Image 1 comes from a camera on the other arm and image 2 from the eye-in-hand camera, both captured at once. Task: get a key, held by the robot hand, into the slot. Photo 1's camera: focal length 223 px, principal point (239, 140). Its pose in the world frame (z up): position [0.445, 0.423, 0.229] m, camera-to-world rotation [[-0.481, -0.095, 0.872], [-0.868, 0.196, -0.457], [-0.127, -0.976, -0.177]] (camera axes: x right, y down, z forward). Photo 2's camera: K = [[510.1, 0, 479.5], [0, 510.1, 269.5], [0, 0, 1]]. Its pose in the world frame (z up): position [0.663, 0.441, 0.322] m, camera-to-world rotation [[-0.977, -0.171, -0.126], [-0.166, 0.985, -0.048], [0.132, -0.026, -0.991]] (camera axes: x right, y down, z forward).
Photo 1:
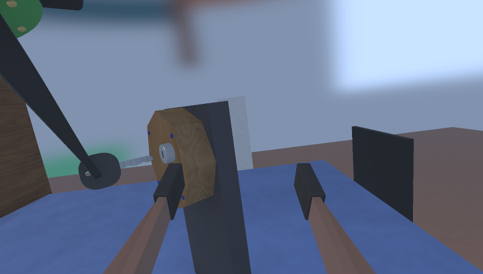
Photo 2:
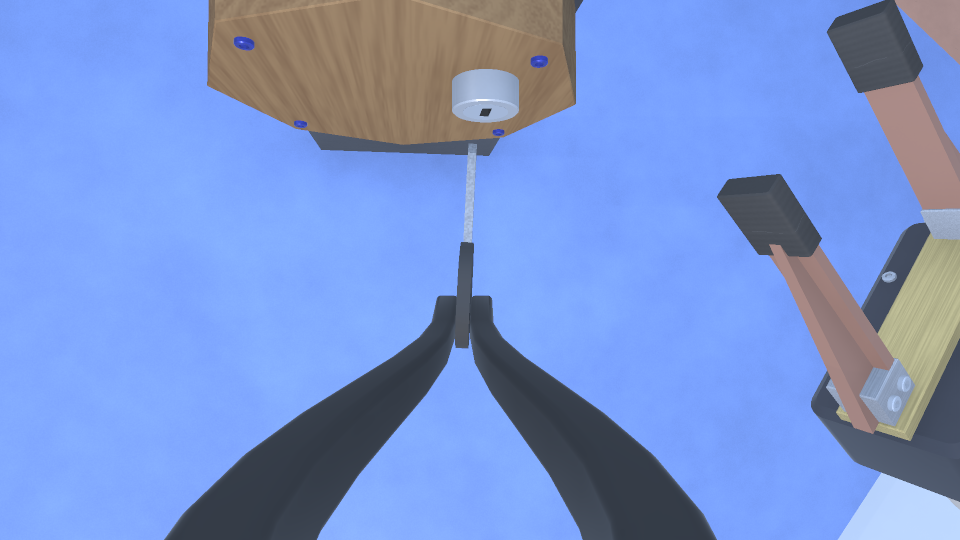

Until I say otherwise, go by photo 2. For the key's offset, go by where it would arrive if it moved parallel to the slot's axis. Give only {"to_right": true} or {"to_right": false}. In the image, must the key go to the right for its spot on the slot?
{"to_right": true}
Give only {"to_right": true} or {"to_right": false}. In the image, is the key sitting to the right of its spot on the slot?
{"to_right": false}
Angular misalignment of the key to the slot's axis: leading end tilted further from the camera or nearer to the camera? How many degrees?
0.3° further
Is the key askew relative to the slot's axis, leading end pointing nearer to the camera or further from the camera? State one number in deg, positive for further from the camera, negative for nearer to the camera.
0.3
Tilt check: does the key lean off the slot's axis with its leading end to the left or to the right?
right
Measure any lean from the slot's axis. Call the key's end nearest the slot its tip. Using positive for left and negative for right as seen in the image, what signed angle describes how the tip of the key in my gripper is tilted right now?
-2.7°
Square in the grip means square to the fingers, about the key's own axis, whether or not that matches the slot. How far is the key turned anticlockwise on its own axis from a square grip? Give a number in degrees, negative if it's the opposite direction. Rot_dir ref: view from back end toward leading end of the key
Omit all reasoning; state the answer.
0.0
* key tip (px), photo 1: (152, 158)
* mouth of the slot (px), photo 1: (162, 154)
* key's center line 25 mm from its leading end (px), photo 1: (121, 165)
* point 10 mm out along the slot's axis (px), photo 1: (151, 157)
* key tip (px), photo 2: (472, 144)
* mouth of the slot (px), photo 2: (485, 112)
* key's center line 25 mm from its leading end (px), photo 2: (468, 238)
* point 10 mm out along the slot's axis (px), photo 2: (485, 149)
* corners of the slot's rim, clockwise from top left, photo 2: (482, 108), (491, 108), (488, 116), (479, 116)
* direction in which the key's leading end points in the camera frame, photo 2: [0.05, -1.00, 0.03]
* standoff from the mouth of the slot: 8.3 mm
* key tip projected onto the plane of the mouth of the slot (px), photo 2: (472, 113)
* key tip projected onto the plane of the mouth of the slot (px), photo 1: (161, 155)
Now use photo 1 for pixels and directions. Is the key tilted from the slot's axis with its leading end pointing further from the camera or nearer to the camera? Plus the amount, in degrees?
2.7° nearer
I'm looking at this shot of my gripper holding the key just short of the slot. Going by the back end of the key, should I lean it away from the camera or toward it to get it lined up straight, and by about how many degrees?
Toward the camera, 2.7°
